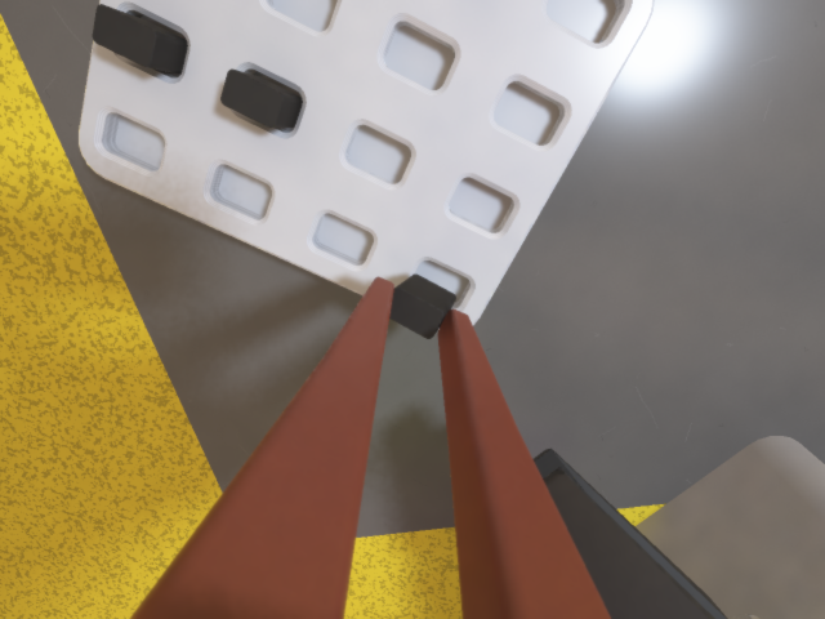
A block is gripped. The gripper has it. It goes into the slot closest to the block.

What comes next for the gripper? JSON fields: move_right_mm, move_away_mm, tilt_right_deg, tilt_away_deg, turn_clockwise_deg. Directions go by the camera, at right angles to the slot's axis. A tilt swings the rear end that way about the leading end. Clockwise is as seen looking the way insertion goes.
{"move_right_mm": 3.8, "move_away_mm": -0.8, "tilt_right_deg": 12, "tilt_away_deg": 6, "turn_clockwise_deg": 1}
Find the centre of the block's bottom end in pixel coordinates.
x=429, y=296
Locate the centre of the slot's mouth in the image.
x=440, y=286
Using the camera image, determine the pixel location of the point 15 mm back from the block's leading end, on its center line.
x=418, y=307
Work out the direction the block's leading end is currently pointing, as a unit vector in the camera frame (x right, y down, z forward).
[0.27, -0.26, 0.93]
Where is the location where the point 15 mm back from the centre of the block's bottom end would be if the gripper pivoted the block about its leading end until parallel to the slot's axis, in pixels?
x=428, y=312
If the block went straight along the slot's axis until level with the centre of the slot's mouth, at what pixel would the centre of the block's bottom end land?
x=430, y=288
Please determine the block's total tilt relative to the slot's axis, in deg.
13
